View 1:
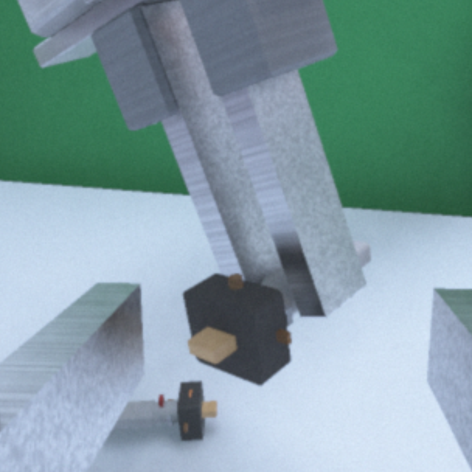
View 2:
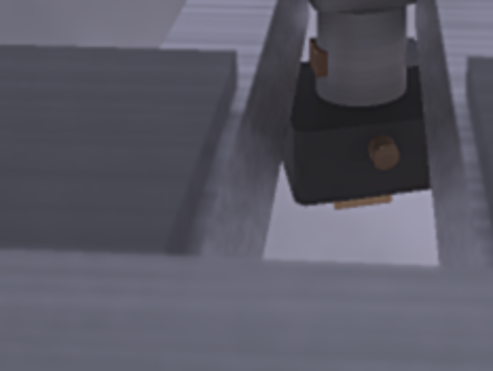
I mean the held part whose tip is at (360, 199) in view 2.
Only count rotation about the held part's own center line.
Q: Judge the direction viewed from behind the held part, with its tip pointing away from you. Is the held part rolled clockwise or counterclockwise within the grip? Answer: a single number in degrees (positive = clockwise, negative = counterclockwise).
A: -16
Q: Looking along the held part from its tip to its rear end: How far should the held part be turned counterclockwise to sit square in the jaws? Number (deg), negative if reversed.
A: 16
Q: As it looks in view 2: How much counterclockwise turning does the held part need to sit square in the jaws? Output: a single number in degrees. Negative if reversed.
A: -16
